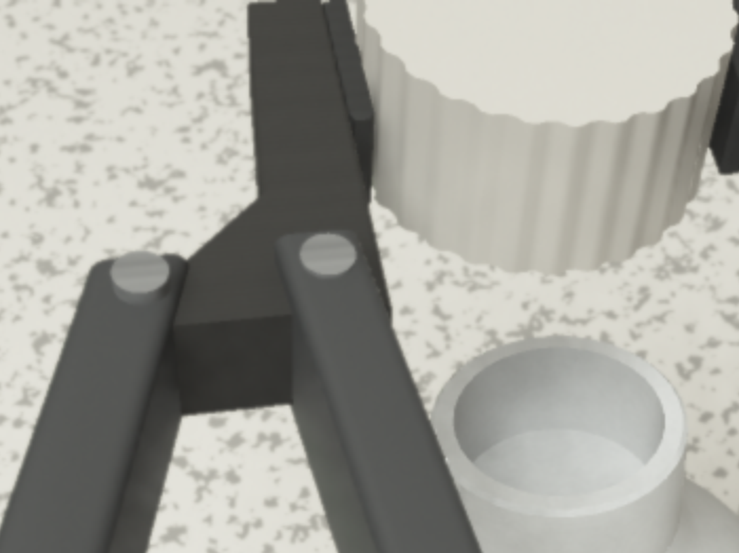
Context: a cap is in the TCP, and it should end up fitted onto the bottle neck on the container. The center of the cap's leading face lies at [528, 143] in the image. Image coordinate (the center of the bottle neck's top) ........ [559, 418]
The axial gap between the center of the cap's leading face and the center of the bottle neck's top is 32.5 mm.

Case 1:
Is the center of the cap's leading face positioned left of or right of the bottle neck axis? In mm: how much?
3.3 mm left
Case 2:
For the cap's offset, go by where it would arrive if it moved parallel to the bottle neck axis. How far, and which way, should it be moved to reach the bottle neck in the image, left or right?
3.3 mm right
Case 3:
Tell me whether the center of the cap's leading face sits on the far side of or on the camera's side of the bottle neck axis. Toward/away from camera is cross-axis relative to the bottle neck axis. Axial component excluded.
far side
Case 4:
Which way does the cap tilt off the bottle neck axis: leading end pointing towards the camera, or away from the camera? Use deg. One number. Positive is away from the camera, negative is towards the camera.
8
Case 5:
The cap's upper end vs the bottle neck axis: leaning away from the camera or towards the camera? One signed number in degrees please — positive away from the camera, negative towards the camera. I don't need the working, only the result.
-8
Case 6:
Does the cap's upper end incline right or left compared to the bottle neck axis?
right
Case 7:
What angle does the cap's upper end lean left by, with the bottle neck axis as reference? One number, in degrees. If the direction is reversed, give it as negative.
-6
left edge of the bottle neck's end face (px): [435, 417]
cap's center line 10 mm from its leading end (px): [539, 67]
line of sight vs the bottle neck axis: 46°
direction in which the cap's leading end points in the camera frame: [-0.12, 0.57, 0.81]
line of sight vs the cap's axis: 46°
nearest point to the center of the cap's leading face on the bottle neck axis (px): [562, 180]
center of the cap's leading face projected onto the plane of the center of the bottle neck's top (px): [529, 381]
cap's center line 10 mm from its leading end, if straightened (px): [528, 58]
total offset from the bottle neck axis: 6.9 mm
